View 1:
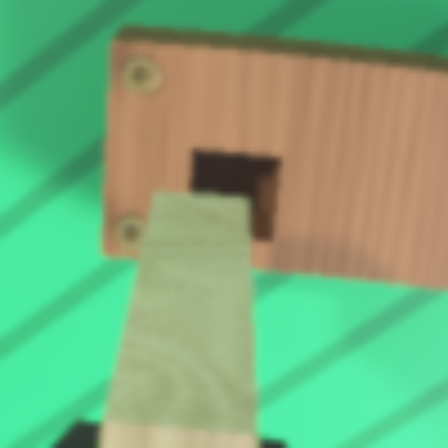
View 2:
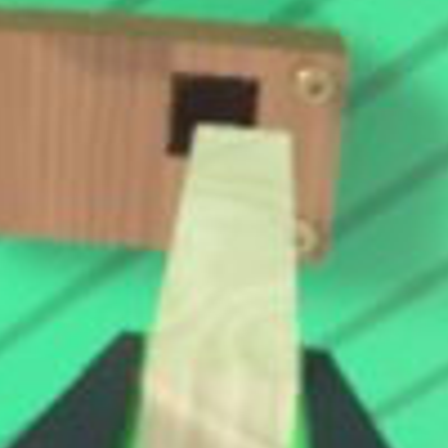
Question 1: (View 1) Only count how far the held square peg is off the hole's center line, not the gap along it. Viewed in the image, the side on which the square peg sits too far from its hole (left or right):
Left

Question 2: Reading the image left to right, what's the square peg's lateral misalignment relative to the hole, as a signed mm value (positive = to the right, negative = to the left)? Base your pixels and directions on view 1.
-5.7 mm
